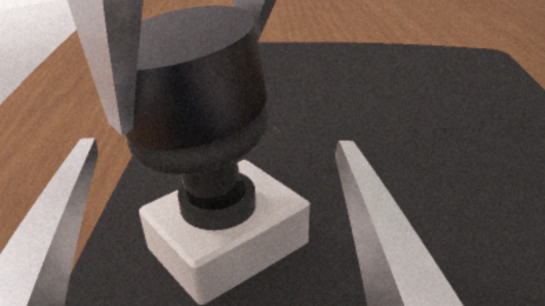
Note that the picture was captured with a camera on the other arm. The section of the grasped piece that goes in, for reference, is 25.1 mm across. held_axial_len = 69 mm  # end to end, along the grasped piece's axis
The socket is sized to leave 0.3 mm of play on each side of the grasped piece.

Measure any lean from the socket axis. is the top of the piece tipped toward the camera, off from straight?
yes
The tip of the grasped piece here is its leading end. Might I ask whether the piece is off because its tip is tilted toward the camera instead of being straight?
No
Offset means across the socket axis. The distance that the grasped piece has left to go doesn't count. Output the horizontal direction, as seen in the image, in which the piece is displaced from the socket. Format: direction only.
left
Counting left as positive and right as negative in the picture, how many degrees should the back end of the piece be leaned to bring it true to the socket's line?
-6°
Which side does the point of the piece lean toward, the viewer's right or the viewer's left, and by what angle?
The viewer's right, 6°
